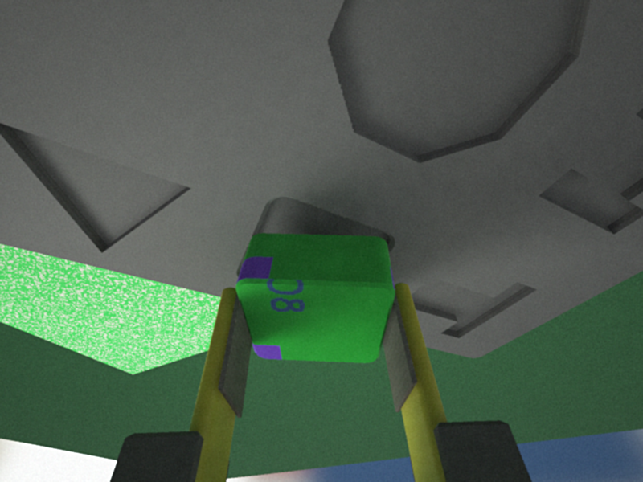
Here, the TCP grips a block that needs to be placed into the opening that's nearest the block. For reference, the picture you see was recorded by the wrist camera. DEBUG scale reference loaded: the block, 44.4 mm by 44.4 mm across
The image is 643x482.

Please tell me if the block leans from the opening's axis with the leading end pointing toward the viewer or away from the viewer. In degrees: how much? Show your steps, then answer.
Leading end at (318, 278)
20 mm back along its center line: (315, 327)
If it were straight, that would be at (318, 328)
The difference has a component of 1.3 px toward the viewer
At about 1.62 px/mm, that's 1.3 / 1.62 = 0.8 mm
Its back end leans asin(0.8 / 20) = 2° that way, so its leading end points away from the viewer
Final answer: Away, 2°
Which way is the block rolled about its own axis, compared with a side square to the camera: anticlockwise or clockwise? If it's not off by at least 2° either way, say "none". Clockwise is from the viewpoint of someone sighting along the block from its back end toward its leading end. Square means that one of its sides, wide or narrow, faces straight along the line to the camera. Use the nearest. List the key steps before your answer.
Across its leading end, its midline runs from (260, 276) to (377, 280)
Square to the camera, that would run from (260, 275) to (376, 282)
So it's rolled about 3° anticlockwise
Final answer: Anticlockwise
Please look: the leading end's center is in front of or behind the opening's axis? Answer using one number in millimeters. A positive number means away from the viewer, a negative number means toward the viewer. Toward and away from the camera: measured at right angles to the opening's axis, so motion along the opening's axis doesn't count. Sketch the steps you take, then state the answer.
Leading end at (318, 278), opening at (312, 260)
Gap along the axis ≈ 7.5 mm
Pushed straight in, it lands at (318, 263)
Its miss has a component of 2.9 px away from the viewer
Scale that way ≈ 1.75 px/mm
Offset = 2.9 / 1.75 = 1.7 mm
Final answer: 1.7
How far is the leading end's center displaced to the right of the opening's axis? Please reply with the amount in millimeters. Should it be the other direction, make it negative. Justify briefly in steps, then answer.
Leading end at (318, 278), opening at (312, 260)
Gap along the axis ≈ 7.5 mm
Pushed straight in, it lands at (318, 263)
Its miss has a component of 6.7 px to the right
Scale that way ≈ 2.63 px/mm
Offset = 6.7 / 2.63 = 2.5 mm
Final answer: 2.5
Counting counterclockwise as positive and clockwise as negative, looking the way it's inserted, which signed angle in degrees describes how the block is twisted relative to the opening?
26°
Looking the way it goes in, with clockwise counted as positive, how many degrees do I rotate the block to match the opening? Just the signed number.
+26
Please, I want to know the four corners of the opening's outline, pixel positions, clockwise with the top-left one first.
(275, 195), (396, 239), (337, 305), (237, 278)
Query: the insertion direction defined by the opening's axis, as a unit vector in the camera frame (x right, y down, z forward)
[-0.01, -0.70, 0.71]
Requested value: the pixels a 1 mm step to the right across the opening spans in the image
2.6
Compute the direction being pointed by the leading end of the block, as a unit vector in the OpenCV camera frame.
[0.04, -0.67, 0.74]
